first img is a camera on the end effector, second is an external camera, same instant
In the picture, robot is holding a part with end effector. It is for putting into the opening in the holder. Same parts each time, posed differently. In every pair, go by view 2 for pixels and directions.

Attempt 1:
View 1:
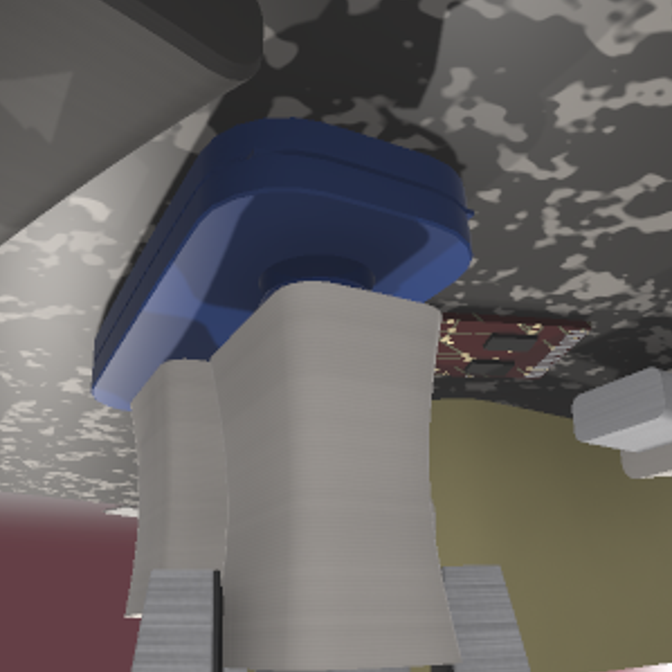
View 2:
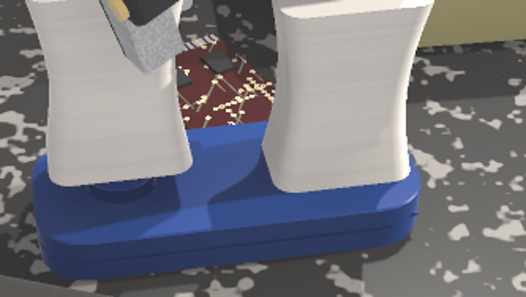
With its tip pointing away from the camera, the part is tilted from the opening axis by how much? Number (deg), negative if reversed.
0
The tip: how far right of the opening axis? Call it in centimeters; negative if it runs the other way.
0.00
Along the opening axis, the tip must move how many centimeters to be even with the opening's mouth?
0.30 cm

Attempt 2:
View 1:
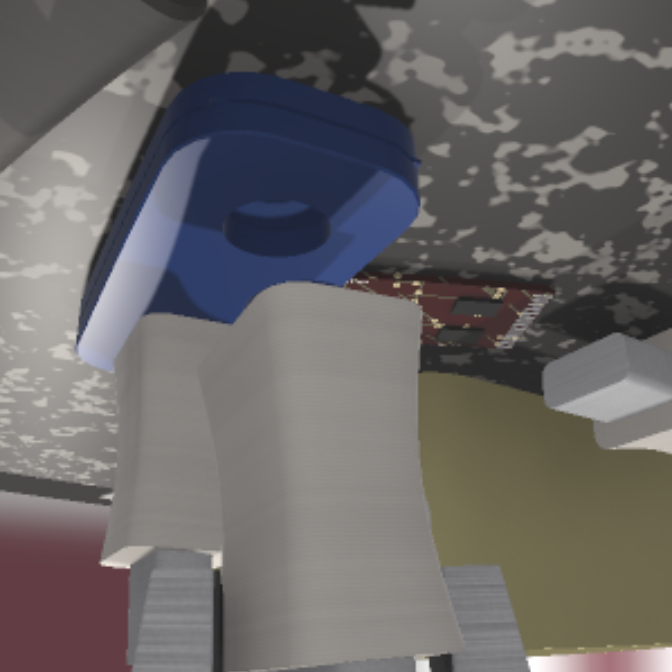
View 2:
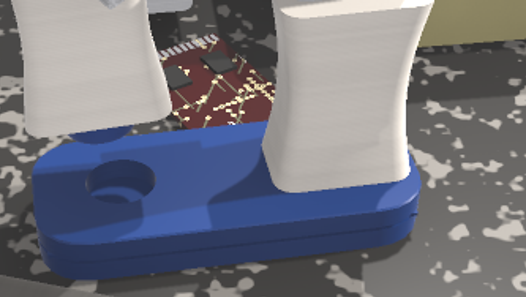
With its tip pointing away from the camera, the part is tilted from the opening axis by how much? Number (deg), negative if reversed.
-4
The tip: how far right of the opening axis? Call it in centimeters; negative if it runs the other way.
-0.35
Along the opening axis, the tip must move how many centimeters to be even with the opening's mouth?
1.43 cm

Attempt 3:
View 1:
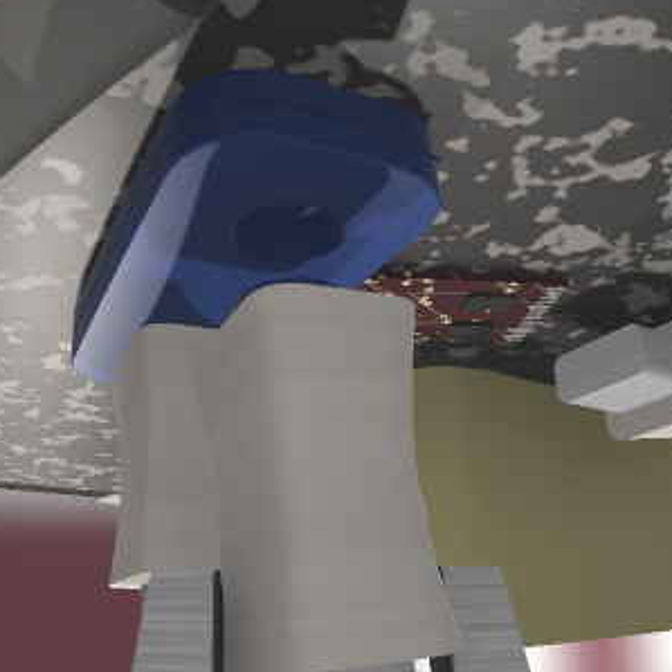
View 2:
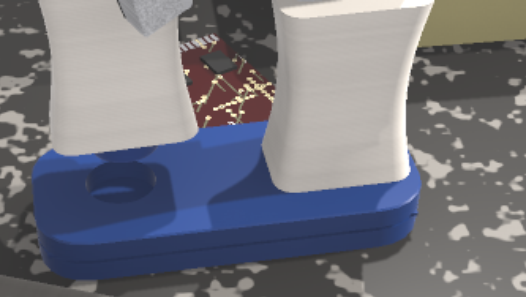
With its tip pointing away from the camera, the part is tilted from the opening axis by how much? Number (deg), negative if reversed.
-3
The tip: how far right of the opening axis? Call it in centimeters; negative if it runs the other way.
+0.17
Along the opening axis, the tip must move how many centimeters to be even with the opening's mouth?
0.99 cm
